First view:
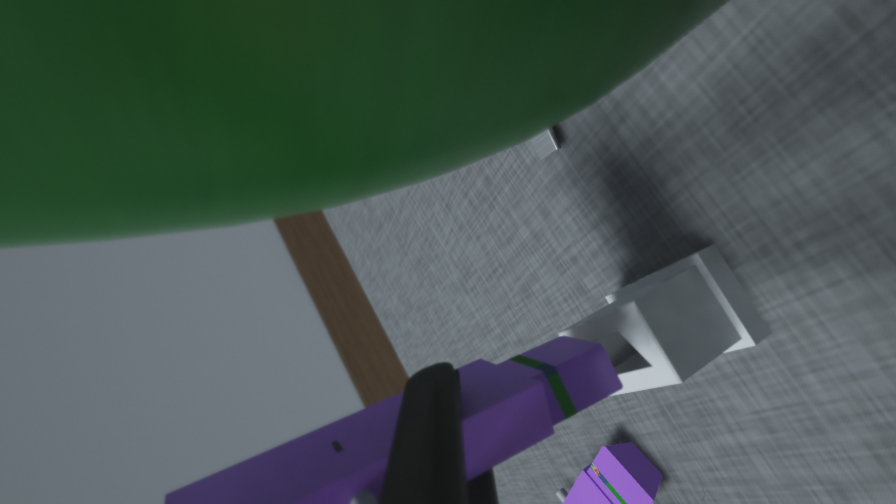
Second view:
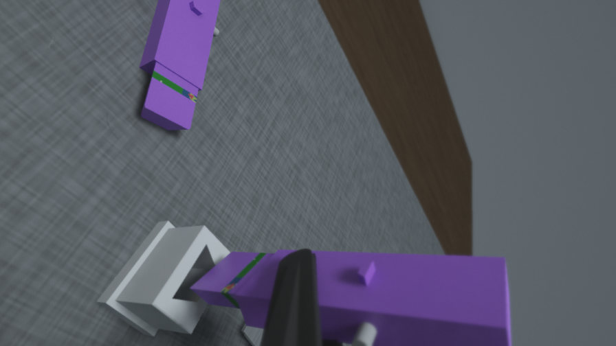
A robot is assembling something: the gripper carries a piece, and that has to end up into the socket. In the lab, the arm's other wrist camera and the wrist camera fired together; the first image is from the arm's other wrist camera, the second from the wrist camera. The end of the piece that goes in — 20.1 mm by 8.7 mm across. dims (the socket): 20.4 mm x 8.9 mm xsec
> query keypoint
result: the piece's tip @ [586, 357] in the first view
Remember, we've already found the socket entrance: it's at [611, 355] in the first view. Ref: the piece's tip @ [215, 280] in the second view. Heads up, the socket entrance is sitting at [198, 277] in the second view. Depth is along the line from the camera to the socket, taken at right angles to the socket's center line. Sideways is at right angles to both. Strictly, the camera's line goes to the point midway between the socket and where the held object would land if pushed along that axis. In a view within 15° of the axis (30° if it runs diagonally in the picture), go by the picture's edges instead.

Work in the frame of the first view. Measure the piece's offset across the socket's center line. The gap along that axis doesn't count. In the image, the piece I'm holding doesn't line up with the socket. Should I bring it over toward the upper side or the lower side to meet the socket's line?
lower

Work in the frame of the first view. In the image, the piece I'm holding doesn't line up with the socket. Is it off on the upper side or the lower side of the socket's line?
upper

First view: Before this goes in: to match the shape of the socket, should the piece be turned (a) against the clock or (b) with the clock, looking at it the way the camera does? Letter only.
a

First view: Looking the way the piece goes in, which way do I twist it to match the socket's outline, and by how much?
Counterclockwise, 22°
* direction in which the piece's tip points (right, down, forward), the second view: [-0.86, 0.08, 0.50]

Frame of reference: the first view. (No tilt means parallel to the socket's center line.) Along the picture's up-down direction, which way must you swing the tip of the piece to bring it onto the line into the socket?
Upward
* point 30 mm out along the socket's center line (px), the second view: [269, 279]

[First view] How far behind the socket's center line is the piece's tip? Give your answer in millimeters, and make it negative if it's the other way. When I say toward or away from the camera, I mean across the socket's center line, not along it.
0.3
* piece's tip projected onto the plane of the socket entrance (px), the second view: [204, 279]
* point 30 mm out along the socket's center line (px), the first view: [504, 423]
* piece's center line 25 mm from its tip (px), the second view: [279, 286]
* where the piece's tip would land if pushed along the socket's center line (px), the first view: [604, 346]

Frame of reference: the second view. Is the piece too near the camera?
No

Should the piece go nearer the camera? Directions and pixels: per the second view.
Yes
